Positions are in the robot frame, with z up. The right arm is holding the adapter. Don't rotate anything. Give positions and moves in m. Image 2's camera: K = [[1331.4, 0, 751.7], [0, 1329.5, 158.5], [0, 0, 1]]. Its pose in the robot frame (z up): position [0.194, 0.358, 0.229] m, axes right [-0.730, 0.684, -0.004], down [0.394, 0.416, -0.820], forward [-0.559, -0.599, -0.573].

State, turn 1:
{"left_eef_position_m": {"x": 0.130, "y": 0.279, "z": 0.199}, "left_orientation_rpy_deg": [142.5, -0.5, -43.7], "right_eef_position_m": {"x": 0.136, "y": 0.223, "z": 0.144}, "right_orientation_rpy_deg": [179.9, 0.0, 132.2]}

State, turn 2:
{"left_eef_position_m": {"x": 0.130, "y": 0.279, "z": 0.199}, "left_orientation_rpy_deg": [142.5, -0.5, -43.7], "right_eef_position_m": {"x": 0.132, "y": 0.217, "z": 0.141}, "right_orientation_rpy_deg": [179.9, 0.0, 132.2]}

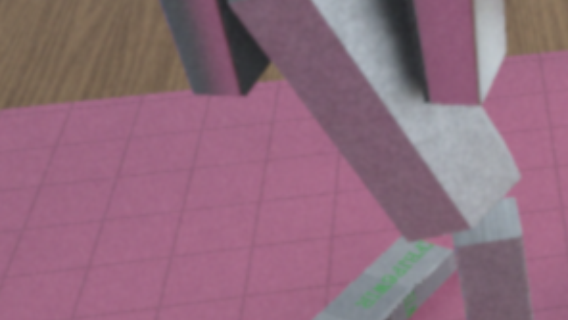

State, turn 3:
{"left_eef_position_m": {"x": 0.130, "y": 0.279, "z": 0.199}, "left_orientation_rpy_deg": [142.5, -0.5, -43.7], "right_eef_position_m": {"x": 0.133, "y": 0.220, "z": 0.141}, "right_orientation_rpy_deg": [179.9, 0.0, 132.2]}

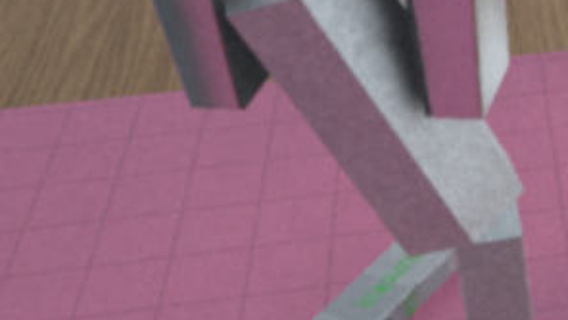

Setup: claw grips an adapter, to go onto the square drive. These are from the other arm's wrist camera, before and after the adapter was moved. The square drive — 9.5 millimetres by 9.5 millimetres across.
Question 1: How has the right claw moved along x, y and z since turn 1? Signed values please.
{"x": -0.003, "y": -0.003, "z": -0.003}
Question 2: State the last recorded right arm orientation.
[179.9, 0.0, 132.2]
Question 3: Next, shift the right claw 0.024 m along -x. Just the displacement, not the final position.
{"x": -0.024, "y": 0.000, "z": 0.000}
